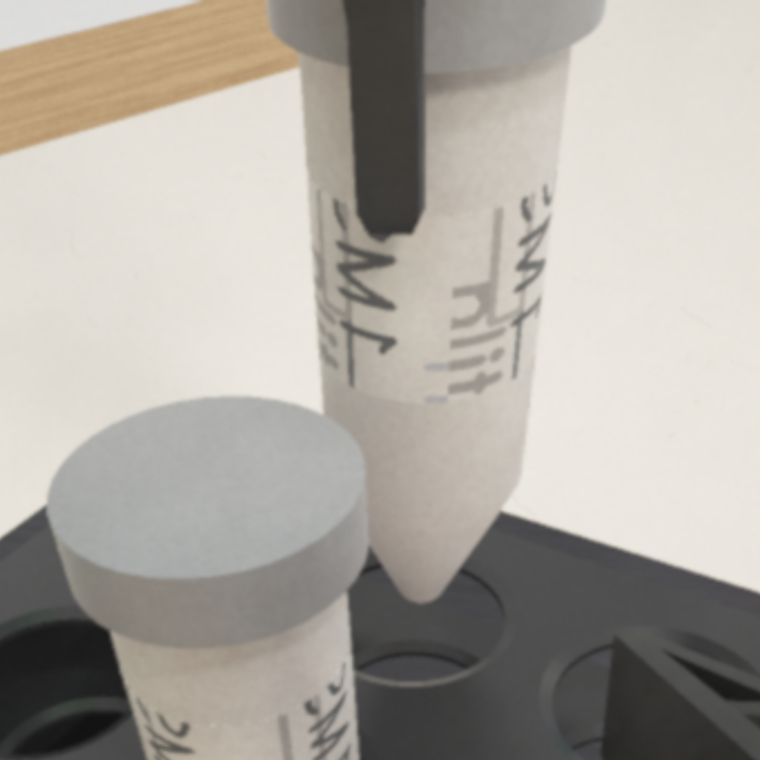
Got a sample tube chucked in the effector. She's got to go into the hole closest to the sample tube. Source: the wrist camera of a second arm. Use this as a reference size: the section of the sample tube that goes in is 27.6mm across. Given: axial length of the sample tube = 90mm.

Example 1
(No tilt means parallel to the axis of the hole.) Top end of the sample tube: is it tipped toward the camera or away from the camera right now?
toward

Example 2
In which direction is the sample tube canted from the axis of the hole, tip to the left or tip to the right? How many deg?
left, 1°

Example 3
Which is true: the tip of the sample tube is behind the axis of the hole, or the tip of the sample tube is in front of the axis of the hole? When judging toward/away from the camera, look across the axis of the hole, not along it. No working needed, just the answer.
behind

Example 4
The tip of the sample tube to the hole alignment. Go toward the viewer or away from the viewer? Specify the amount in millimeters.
toward, 1.6 mm

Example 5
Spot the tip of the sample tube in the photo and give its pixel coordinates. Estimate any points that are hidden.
(420, 586)

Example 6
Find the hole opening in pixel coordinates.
(411, 611)

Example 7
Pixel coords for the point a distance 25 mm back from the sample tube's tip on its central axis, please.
(423, 461)

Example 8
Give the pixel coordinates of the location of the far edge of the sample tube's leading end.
(420, 571)

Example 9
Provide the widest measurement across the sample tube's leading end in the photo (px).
43 px

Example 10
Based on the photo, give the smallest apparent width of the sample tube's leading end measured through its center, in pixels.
30 px

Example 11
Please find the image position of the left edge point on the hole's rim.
(319, 612)

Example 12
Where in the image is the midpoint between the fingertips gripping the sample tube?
(429, 166)

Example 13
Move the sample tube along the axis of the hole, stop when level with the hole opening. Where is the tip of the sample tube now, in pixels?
(420, 604)

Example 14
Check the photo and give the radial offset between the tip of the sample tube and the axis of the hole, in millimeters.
2.2 mm
